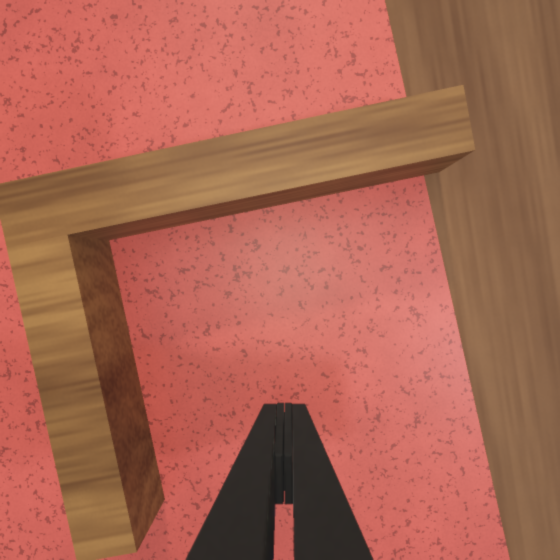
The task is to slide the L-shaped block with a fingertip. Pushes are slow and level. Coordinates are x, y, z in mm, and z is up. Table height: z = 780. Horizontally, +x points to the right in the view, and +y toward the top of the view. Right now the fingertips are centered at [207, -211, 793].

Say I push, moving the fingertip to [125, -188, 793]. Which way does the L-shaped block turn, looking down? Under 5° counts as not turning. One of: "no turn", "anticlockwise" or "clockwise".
clockwise
